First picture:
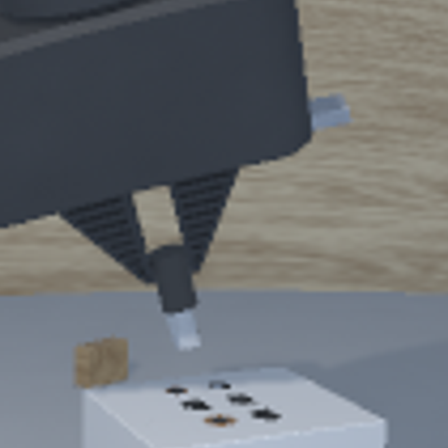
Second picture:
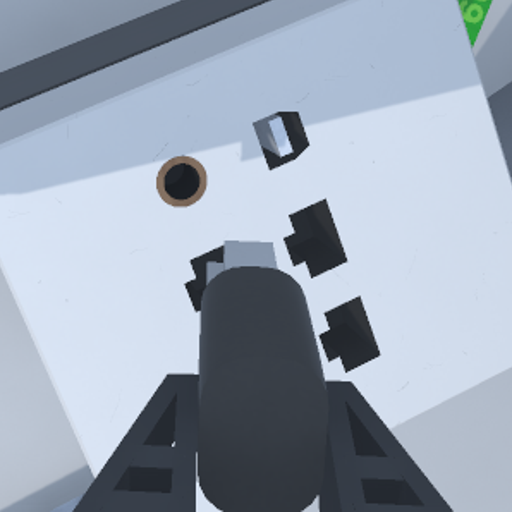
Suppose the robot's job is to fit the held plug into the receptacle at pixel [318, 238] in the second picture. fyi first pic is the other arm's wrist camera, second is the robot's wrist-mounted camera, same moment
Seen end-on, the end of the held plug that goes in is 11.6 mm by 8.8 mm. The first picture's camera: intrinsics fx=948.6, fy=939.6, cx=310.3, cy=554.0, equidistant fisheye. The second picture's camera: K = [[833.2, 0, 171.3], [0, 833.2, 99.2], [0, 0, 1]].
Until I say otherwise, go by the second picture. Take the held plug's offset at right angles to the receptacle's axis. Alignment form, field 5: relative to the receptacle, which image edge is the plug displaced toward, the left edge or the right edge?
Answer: Left edge

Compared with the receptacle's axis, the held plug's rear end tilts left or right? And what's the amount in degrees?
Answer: left, 15.2°

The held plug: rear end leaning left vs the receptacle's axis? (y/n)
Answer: yes

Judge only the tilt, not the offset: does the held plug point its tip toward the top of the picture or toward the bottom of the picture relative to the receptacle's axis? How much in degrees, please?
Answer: up, 5.8°

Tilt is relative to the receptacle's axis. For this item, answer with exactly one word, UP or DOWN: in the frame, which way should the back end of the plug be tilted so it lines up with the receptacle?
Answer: UP

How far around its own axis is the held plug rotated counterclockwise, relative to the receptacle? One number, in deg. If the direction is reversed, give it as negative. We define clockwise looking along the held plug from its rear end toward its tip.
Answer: -21.9
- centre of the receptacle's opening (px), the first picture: [242, 399]
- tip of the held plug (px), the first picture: [190, 342]
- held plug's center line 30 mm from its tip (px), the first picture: [170, 265]
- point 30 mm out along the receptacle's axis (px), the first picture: [245, 320]
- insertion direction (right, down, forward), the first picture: [-0.07, 0.89, 0.45]
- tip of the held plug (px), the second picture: [246, 279]
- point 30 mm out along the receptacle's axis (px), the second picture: [406, 303]
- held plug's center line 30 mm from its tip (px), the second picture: [258, 406]
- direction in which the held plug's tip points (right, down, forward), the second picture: [0.04, -0.23, 0.97]
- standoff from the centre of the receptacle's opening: 21.1 mm
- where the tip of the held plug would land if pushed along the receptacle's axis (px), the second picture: [206, 236]
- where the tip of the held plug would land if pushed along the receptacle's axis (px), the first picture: [188, 398]

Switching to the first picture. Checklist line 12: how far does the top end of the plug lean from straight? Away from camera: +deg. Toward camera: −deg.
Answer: -7.4°

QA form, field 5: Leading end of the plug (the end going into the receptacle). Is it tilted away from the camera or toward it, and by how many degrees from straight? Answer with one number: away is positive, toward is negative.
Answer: 7.4°
